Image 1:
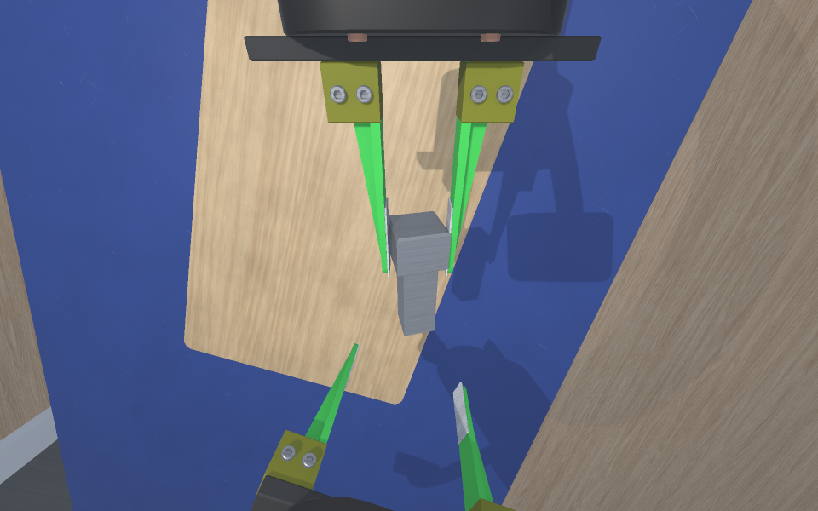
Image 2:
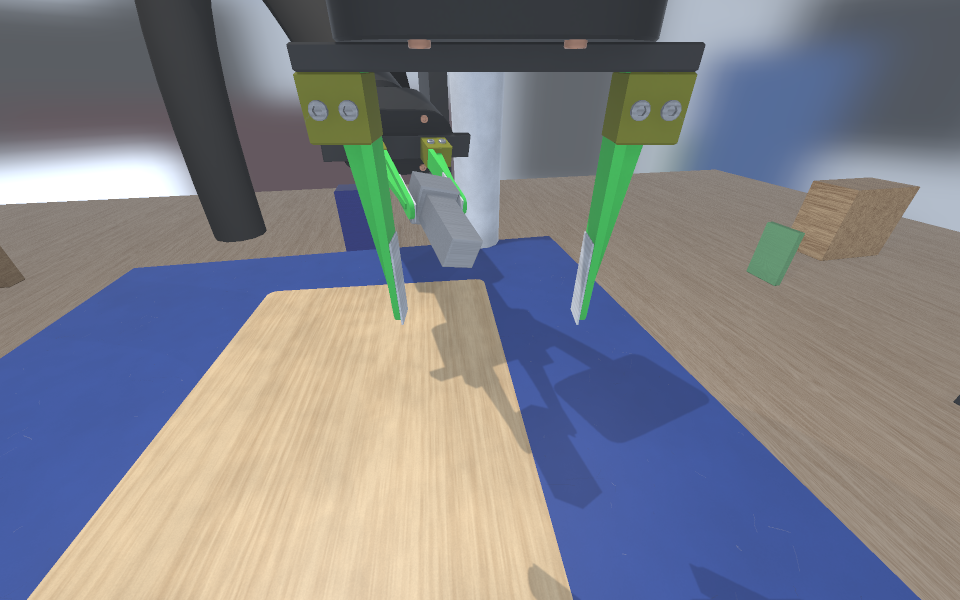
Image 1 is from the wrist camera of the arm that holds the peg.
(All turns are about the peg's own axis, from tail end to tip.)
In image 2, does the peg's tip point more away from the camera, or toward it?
toward
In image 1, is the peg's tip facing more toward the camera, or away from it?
away
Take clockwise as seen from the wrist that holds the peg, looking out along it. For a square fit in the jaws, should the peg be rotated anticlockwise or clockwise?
clockwise
